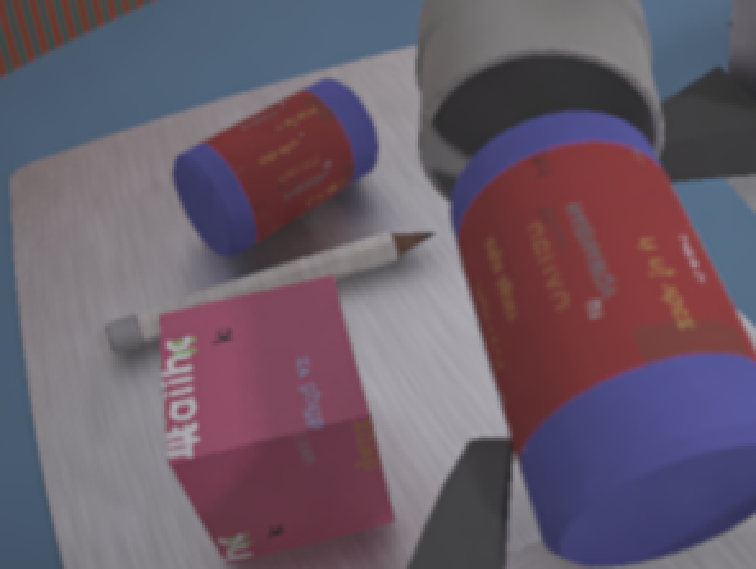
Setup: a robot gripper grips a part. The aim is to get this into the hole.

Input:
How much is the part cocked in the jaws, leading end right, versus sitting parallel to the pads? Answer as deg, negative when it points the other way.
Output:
-20
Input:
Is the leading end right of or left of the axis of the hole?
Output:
Right
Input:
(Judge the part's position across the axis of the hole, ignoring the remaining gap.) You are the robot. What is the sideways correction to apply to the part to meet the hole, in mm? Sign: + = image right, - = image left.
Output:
-1.1 mm
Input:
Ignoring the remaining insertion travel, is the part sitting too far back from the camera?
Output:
Yes.
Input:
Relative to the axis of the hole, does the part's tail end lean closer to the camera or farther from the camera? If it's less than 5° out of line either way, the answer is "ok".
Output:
ok
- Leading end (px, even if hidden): (552, 189)
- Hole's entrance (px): (541, 147)
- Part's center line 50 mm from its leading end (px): (641, 416)
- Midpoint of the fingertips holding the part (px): (655, 444)
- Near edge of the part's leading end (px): (545, 116)
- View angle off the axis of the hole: 43°
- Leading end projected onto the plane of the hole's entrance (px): (550, 170)
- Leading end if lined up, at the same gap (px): (543, 166)
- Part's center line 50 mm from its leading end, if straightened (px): (581, 430)
